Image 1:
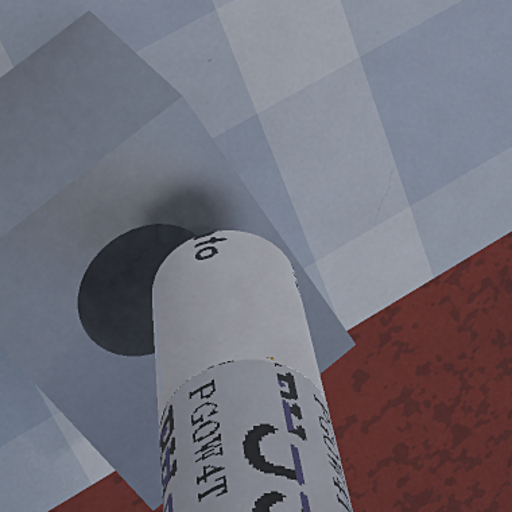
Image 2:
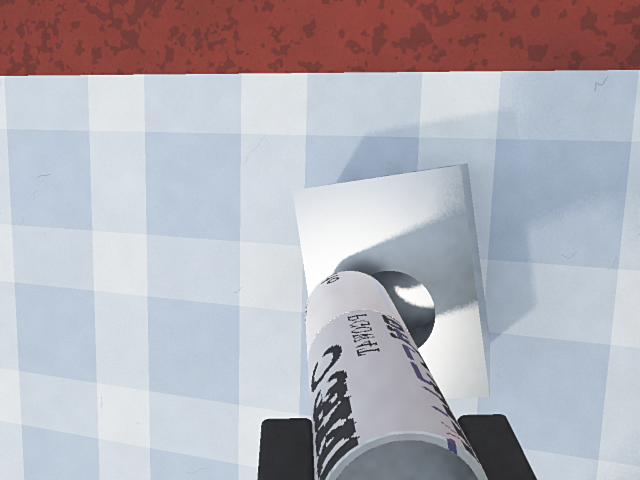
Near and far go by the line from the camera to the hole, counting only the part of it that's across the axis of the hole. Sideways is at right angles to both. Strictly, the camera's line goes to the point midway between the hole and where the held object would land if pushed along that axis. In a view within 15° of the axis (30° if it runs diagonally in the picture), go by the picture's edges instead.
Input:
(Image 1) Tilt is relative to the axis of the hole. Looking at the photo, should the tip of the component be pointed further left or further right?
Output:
It should be pointed further left.
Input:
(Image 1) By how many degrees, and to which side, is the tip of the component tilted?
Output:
18° to the right
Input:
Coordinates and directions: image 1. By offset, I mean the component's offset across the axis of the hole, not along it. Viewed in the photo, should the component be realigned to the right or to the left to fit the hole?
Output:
Left
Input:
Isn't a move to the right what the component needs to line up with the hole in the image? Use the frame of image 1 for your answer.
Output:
No
